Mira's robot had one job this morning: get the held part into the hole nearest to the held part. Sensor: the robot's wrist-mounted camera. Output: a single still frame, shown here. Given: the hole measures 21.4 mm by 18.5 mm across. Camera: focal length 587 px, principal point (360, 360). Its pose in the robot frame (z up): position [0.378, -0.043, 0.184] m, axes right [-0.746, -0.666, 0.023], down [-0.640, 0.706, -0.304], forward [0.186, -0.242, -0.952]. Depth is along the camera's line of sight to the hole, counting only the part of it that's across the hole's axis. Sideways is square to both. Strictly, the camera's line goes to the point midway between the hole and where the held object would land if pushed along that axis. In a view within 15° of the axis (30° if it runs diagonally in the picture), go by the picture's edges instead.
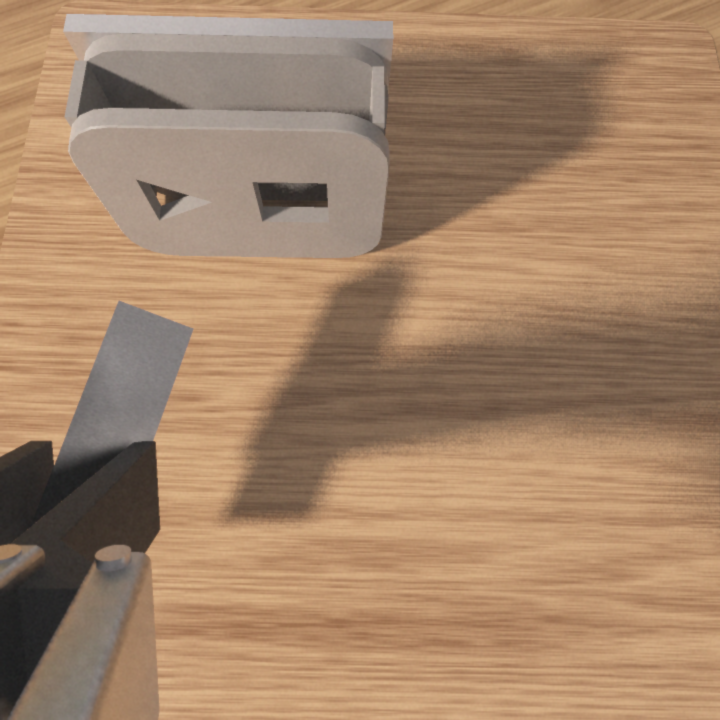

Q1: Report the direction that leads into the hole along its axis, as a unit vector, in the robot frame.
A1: [0.66, -0.75, 0.00]
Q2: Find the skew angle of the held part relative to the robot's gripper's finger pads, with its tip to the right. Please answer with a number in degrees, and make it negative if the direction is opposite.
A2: 16
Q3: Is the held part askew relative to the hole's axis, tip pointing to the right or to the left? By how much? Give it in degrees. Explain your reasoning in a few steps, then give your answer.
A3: Tip at (153, 316)
30 mm back along its center line: (110, 431)
If it were straight, that would be at (139, 435)
The difference has a component of 30.2 px to the left
At about 4.49 px/mm, that's 30.2 / 4.49 = 6.7 mm
Its back end leans asin(6.7 / 30) = 13° that way, so its tip points to the right
=> right, 13 degrees
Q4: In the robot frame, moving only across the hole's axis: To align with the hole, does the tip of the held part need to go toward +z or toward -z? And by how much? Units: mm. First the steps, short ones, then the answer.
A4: Move to the right ≈ 0.6 mm, along [-0.71, -0.63, -0.33]
Move further from the camera ≈ 12.1 mm, along [0.25, 0.22, -0.94]
z: 0.6 × -0.33 + 12.1 × -0.94 = -11.6 mm
=> -z, 11.6 mm
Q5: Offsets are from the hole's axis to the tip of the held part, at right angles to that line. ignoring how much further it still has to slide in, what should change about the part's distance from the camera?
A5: make it farther
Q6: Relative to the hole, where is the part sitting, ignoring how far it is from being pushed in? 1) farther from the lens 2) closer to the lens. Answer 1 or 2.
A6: 2
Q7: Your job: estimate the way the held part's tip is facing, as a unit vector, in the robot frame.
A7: [0.42, -0.90, 0.12]
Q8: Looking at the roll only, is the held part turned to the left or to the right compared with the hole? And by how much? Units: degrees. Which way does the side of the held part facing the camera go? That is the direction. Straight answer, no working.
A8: left, 1 degree
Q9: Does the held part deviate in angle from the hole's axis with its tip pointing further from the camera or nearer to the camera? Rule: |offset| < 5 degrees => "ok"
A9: nearer
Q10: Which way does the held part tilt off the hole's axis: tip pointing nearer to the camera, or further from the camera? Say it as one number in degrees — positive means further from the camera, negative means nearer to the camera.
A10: -12
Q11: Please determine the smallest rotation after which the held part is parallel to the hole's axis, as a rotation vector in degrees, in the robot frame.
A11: [5, 4, 16]
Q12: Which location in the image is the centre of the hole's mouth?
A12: (169, 201)
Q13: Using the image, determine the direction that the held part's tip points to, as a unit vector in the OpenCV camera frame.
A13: [0.28, -0.94, 0.19]
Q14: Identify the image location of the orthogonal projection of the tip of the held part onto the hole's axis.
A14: (154, 332)
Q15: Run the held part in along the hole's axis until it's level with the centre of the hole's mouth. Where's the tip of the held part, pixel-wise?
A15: (170, 177)
